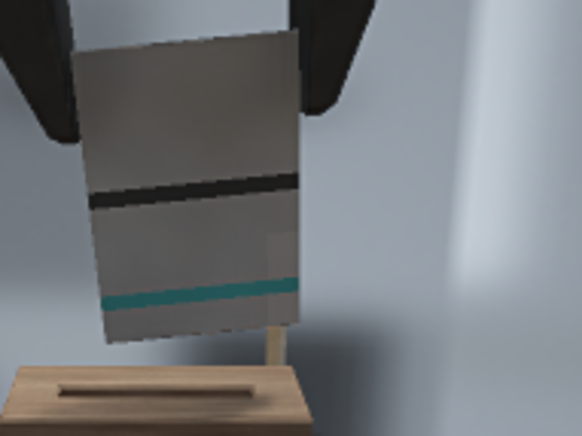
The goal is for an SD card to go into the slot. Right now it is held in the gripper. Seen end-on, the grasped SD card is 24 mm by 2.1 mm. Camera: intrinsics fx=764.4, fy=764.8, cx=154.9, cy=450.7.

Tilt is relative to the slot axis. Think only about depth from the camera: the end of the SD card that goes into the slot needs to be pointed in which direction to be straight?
Away from the camera

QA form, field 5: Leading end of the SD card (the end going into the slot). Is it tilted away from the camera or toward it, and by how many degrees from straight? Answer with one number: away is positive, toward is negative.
-3°

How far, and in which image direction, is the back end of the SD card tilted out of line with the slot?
5° to the left

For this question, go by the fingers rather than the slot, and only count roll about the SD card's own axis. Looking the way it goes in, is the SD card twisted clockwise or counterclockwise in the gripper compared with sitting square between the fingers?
It's twisted counterclockwise in the gripper.

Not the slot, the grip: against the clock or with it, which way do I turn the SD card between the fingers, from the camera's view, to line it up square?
with

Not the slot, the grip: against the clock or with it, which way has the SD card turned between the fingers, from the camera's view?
against

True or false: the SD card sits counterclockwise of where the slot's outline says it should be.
True.

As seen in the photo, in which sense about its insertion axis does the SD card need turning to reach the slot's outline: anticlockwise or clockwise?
clockwise

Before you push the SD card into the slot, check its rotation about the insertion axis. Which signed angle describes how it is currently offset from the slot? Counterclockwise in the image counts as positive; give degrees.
+4°

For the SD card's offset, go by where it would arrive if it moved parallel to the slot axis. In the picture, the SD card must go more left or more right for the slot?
More left

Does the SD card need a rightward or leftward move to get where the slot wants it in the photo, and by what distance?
Leftward, 6 mm

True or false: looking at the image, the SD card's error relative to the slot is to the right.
True
